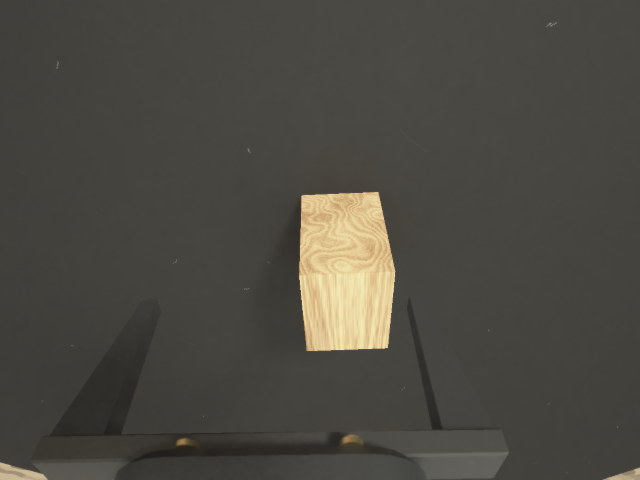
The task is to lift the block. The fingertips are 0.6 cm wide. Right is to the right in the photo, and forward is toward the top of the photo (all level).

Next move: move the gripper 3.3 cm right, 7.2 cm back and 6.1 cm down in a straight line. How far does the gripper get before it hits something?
All the way
